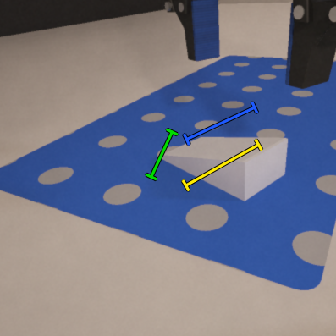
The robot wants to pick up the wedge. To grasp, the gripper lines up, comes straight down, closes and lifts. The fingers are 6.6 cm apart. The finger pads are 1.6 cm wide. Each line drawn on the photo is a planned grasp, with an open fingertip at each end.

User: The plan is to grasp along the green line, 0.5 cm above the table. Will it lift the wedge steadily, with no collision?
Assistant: No.
